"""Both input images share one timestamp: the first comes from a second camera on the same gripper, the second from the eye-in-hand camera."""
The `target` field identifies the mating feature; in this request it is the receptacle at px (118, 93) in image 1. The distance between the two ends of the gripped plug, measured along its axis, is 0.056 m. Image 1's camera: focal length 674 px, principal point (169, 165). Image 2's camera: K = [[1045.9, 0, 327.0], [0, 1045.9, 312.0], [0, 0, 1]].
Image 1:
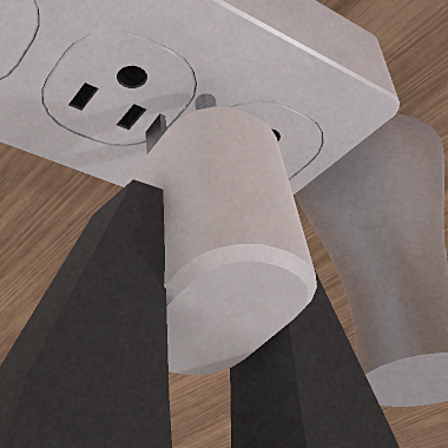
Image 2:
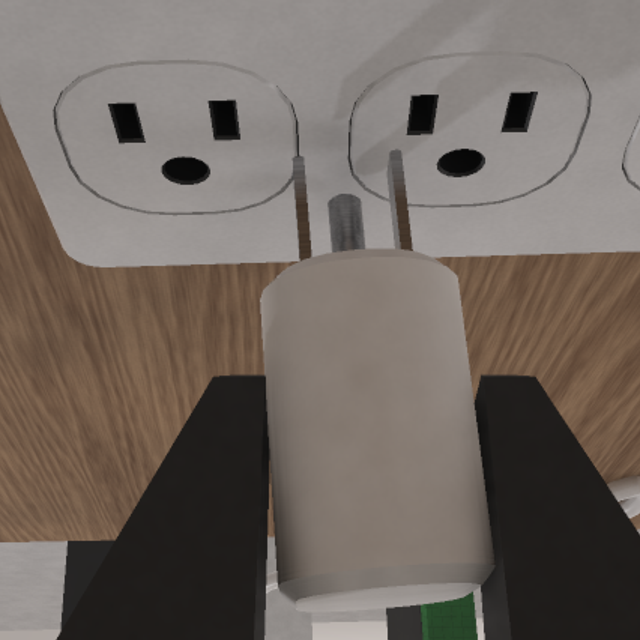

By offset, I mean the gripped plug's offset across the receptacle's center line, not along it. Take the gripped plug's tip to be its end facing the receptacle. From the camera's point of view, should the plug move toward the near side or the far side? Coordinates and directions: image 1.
Toward the near side.

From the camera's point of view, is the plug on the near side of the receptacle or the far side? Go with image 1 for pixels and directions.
The far side.

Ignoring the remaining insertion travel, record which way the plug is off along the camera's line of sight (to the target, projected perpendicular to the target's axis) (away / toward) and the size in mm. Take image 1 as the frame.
Away, 5.2 mm

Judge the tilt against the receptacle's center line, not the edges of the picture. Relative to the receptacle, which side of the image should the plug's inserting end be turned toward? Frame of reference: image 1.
Right

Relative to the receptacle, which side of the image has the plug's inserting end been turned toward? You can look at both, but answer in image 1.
Left

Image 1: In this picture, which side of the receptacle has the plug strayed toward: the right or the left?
It has strayed toward the right.

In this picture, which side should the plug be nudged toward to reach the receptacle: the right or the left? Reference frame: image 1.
It should be nudged toward the left.

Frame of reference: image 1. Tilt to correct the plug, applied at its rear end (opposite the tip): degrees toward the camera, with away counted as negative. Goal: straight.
-8°

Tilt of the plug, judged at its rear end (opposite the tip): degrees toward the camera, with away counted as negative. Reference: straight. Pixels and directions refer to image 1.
8°
